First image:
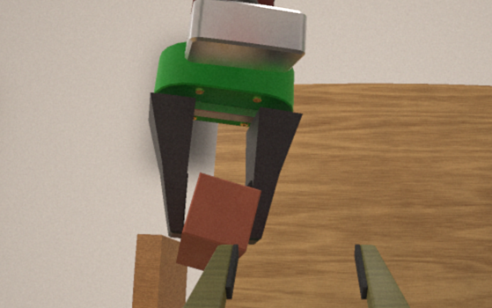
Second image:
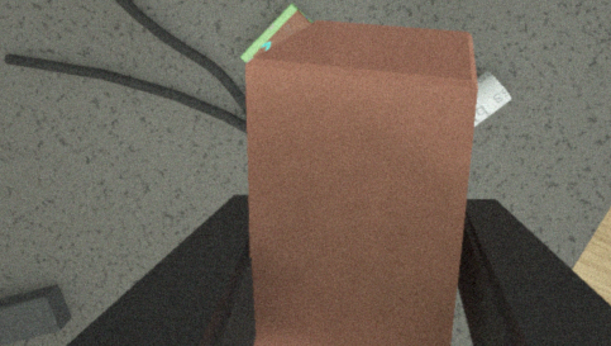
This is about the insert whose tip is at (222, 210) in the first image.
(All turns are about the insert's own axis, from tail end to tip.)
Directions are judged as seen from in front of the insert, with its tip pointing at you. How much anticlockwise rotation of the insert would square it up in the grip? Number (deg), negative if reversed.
12

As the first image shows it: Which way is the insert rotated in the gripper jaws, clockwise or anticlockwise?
clockwise

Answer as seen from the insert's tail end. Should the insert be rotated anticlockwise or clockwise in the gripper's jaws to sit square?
clockwise
